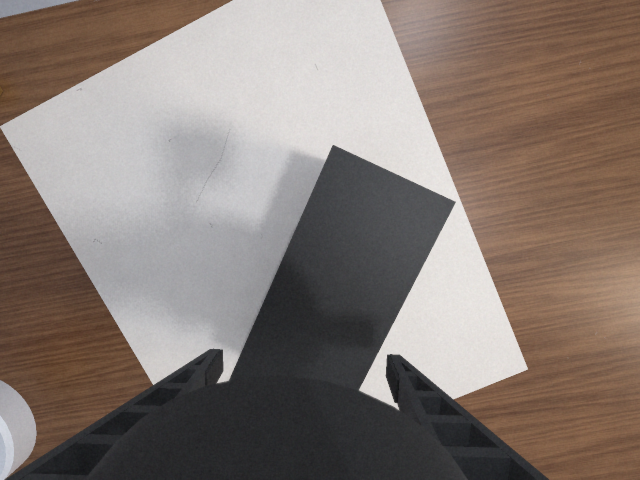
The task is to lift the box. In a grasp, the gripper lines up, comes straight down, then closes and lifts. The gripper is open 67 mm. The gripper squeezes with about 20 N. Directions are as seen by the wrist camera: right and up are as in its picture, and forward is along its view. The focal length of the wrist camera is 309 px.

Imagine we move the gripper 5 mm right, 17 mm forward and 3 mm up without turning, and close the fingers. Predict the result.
The fingers miss it, and close on air.

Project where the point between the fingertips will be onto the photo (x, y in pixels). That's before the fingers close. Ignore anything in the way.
[317, 342]

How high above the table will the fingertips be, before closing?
79 mm
